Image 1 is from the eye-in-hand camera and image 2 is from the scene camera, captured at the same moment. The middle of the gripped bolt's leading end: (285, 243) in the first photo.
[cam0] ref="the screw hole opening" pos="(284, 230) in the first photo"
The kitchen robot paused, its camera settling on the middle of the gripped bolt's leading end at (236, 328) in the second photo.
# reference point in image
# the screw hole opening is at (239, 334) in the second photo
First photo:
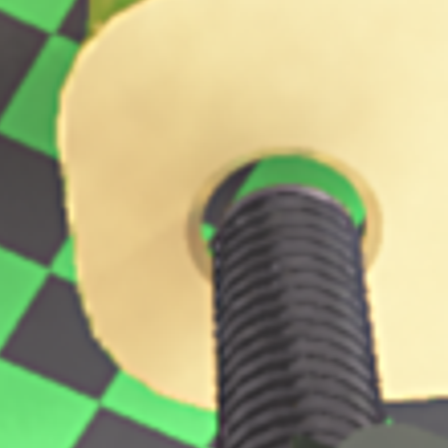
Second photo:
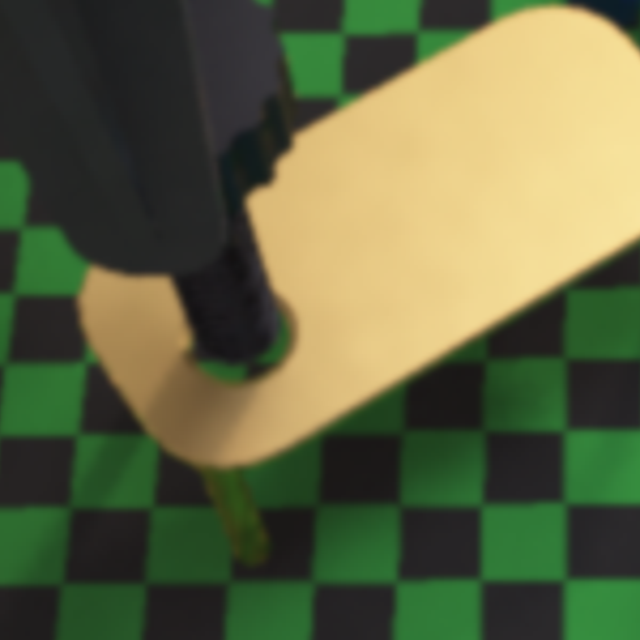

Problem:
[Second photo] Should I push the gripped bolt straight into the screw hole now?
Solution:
Yes. It's lined up and straight, so guide it straight in.
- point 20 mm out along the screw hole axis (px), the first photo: (298, 399)
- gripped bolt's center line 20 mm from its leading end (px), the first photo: (300, 414)
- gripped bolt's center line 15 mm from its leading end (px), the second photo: (216, 266)
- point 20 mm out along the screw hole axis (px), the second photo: (211, 251)
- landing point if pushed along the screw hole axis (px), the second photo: (239, 334)
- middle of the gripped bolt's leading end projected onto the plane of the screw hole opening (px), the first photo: (284, 230)
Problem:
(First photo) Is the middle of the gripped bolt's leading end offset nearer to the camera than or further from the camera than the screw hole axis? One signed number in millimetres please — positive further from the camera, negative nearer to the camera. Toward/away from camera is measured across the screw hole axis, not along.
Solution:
0
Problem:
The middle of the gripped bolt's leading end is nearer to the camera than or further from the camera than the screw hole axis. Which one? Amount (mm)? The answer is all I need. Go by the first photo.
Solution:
0 mm
